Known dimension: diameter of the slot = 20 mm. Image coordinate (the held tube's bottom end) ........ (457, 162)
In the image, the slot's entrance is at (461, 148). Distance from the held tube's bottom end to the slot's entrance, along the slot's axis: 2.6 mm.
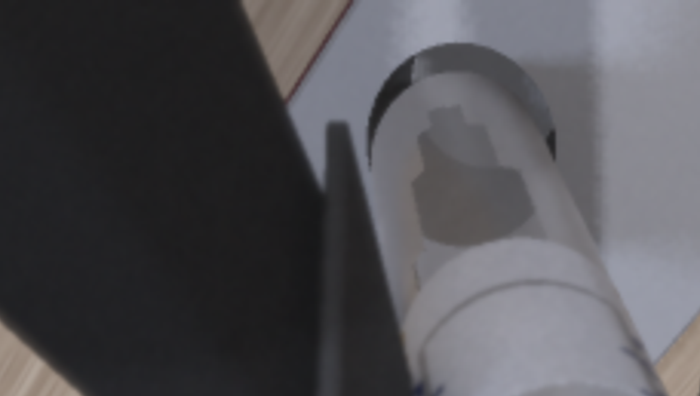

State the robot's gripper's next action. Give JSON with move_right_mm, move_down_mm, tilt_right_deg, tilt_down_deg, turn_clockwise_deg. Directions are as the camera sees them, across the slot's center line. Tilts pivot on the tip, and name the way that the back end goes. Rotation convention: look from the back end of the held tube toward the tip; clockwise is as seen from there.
{"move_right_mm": 0.2, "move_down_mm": -1.0, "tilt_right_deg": -9, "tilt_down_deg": -6, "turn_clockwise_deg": 0}
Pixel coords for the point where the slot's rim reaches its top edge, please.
(459, 42)
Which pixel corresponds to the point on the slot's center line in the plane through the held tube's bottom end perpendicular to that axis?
(459, 152)
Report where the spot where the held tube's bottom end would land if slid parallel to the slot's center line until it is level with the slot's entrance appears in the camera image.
(459, 158)
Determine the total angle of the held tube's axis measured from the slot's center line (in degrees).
11 deg
